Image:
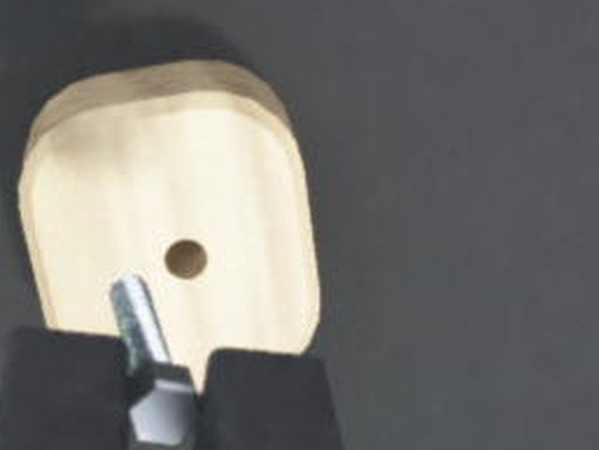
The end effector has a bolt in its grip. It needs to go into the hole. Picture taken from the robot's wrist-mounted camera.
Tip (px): (128, 290)
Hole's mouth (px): (186, 259)
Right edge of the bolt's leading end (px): (148, 287)
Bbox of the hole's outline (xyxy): [163, 238, 208, 280]
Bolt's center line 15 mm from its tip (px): (154, 377)
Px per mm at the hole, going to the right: 9.1
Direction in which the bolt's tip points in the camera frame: [-0.21, -0.56, 0.80]
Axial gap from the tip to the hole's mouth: 19 mm
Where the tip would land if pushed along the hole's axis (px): (128, 216)
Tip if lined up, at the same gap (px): (193, 337)
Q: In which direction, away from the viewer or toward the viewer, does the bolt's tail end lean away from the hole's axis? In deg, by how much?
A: Away, 6°
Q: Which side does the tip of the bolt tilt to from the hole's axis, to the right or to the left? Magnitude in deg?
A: Left, 8°
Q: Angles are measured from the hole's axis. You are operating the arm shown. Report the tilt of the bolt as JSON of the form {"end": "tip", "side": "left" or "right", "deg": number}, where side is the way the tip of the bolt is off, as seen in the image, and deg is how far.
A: {"end": "tip", "side": "left", "deg": 8}
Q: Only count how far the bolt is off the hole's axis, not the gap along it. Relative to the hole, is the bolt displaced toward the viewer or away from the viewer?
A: Toward the viewer
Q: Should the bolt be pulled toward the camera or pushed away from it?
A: pushed
